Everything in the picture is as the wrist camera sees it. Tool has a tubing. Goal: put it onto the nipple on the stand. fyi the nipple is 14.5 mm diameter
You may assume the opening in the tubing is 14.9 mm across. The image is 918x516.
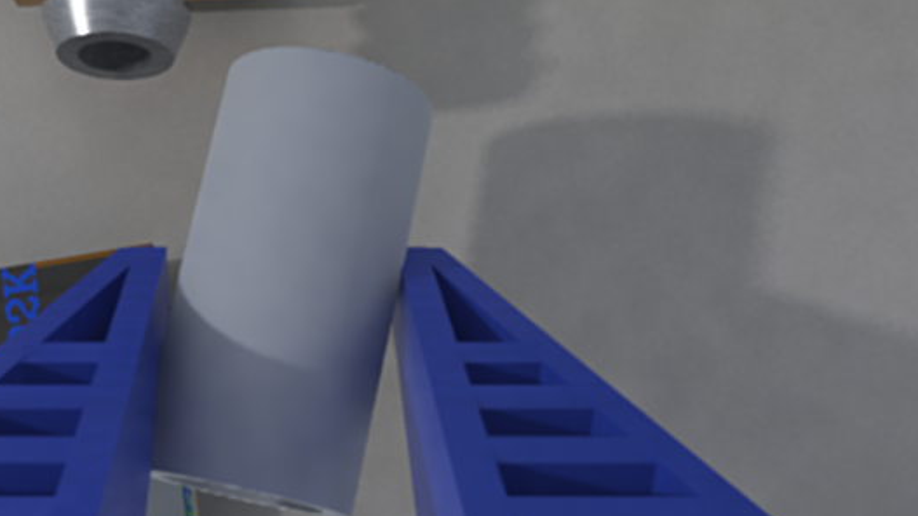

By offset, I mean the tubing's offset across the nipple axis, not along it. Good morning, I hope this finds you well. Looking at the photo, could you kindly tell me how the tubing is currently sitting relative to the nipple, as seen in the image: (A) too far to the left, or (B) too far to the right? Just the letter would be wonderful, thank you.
B
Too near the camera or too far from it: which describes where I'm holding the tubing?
Too near the camera.
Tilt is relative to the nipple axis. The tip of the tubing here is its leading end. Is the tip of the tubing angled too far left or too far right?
Too far right
